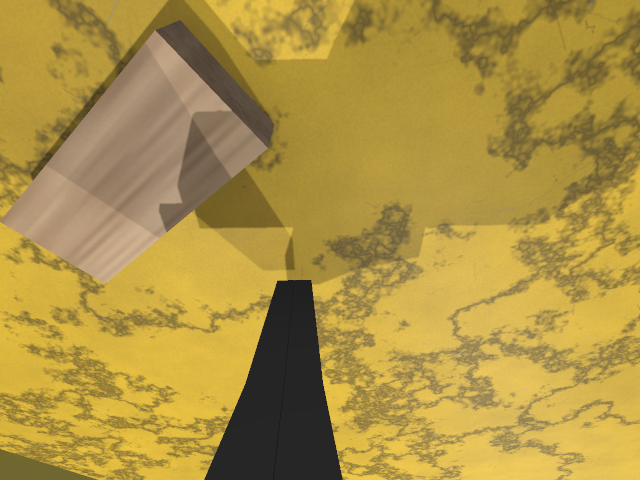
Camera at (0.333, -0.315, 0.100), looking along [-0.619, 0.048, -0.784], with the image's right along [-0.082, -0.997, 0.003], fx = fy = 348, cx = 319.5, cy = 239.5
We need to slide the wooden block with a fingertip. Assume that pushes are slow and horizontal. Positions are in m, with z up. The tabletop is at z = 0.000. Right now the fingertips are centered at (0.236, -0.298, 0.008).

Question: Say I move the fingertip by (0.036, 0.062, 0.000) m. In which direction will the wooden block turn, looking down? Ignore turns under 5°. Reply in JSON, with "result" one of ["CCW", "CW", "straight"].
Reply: {"result": "CW"}

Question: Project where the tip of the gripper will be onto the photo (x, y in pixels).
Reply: (92, 227)

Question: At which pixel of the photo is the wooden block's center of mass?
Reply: (136, 173)

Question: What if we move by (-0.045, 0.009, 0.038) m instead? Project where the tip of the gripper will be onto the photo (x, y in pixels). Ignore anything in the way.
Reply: (281, 449)
